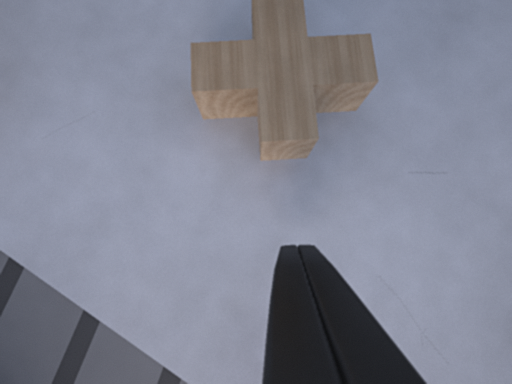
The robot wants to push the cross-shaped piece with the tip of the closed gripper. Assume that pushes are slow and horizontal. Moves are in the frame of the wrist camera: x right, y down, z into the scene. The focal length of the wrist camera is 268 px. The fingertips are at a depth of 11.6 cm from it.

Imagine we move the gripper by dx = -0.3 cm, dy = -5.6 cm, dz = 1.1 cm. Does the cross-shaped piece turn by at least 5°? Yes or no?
No
